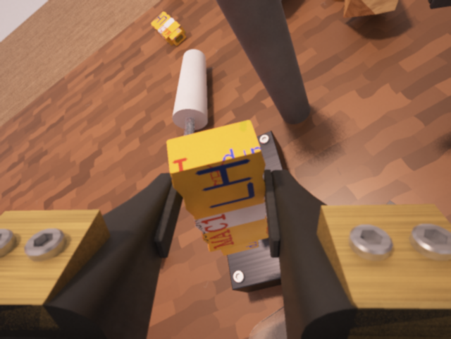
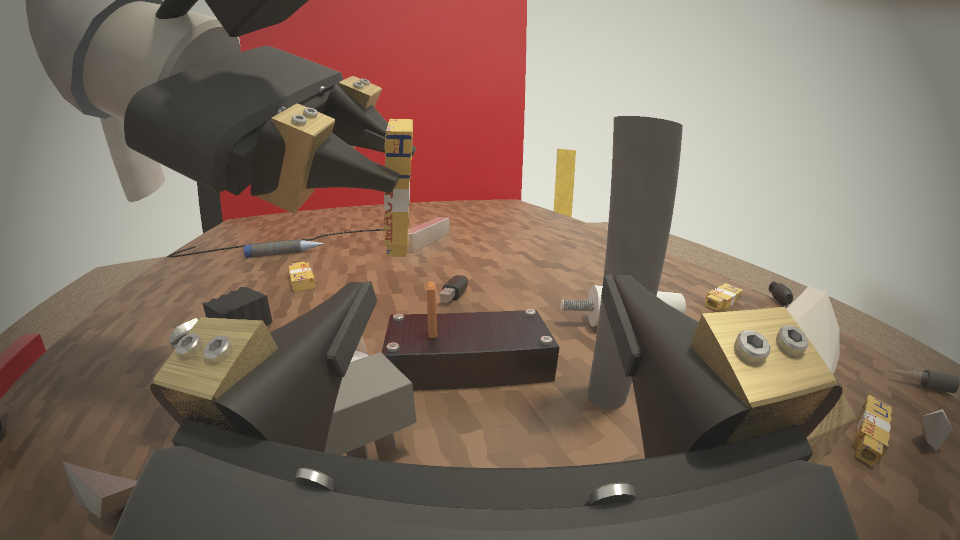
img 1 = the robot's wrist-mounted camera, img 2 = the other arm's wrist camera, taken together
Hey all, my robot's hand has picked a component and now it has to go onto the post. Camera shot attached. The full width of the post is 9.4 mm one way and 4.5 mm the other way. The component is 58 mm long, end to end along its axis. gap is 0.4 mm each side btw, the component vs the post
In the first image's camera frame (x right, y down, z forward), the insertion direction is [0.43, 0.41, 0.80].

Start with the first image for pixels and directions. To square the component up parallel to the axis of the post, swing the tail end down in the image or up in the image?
Down
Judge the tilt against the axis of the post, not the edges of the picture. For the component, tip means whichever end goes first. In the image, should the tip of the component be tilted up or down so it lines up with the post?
up
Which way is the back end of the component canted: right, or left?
It's canted right.
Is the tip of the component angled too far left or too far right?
Too far left
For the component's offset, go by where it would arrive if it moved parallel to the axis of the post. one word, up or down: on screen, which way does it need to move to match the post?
up
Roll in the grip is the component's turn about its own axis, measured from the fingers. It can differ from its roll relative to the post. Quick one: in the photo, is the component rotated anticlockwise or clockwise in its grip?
It's rotated anticlockwise in its grip.
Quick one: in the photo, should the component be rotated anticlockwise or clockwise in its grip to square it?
It should be rotated clockwise in its grip.
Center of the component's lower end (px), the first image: [238, 240]
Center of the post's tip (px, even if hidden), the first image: [248, 216]
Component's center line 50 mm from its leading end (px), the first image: [217, 166]
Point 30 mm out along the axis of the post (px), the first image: [218, 194]
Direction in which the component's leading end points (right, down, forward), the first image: [0.14, 0.56, 0.82]
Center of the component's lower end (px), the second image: [397, 248]
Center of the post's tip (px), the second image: [430, 284]
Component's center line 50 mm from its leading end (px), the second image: [399, 144]
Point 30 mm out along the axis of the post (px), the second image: [429, 222]
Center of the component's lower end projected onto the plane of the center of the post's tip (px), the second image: [399, 285]
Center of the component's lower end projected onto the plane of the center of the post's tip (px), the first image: [255, 249]
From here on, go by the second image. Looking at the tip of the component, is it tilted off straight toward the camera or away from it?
Away
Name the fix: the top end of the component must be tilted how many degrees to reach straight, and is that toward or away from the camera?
18.9 degrees away from the camera
